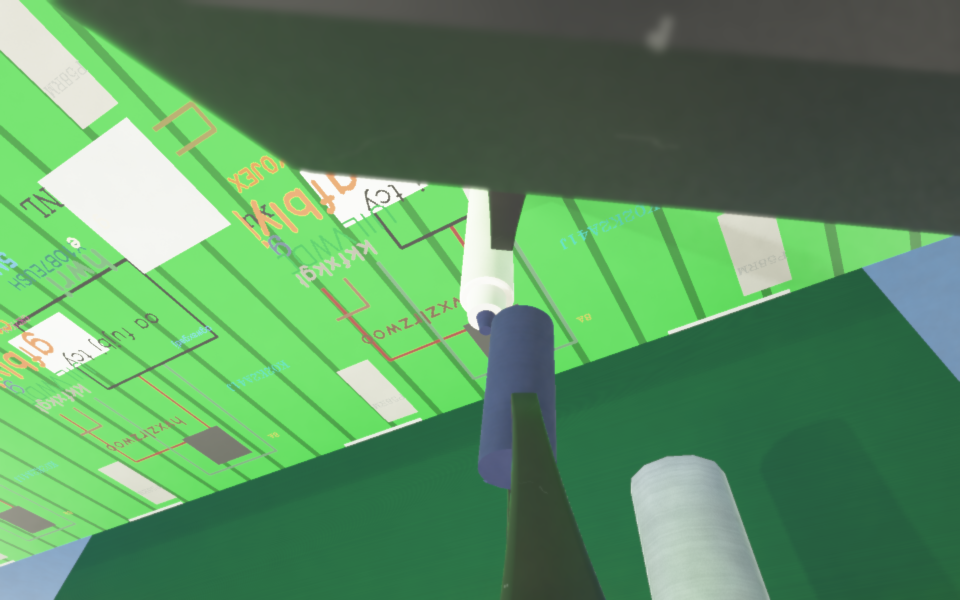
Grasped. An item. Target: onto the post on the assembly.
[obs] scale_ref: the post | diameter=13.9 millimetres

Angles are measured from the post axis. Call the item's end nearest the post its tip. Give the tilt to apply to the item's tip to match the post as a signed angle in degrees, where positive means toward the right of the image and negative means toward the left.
-3.1°
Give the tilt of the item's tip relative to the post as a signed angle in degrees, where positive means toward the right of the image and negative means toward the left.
+3.1°
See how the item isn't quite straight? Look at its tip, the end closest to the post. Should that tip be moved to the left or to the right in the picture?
Left
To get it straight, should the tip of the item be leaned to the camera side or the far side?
Lean it 3.5° to the far side.
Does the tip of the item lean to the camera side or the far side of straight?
It leans to the camera side, by 3.5°.
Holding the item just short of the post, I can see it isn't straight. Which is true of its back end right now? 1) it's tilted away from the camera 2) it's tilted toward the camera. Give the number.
1
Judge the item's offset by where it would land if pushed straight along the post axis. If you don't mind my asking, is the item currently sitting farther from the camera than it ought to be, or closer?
closer
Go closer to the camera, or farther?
Farther.
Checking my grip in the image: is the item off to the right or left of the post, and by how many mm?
Right, 11.5 mm
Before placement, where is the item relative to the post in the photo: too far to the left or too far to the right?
It's too far to the right.
